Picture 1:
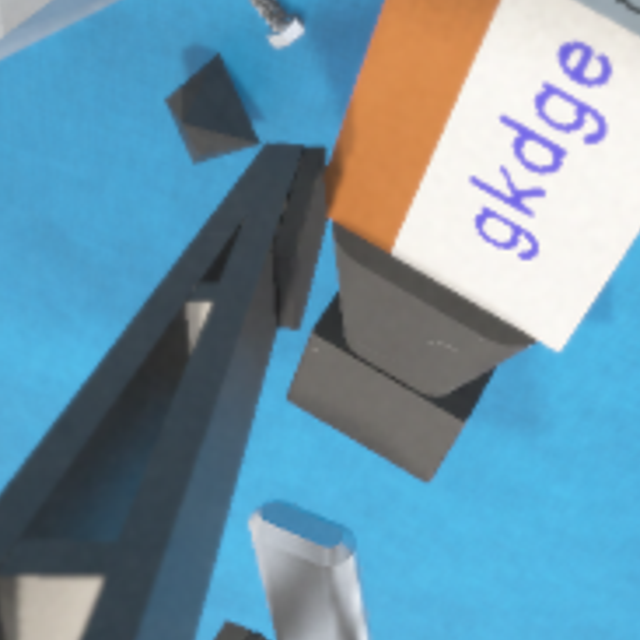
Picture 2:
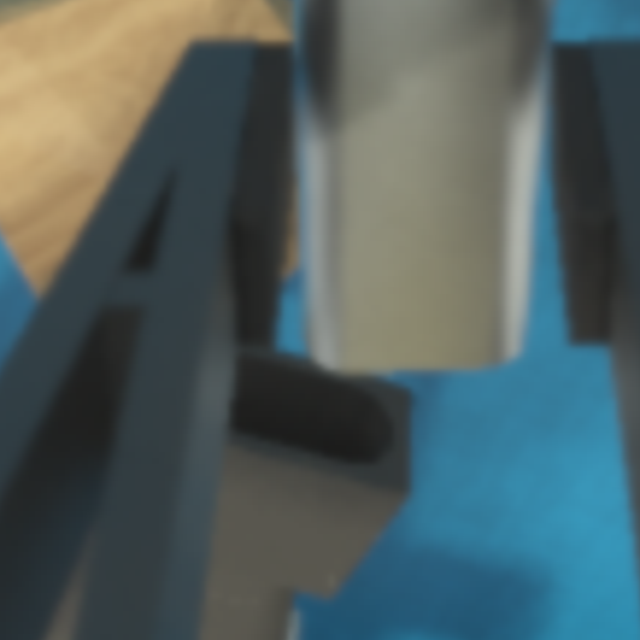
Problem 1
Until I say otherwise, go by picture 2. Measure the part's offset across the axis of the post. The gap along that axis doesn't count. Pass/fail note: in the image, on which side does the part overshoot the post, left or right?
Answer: Left
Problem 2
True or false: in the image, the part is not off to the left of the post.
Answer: False
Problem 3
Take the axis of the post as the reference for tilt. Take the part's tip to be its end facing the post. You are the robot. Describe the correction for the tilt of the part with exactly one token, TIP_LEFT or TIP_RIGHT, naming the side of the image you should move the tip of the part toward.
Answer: TIP_LEFT
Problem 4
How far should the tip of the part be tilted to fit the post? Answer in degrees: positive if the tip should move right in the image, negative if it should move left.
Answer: -23.2°
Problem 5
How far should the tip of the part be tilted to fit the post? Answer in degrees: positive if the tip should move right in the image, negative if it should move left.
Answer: -23.2°
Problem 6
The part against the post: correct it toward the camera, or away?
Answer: toward the camera
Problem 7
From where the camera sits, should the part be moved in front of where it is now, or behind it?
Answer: in front
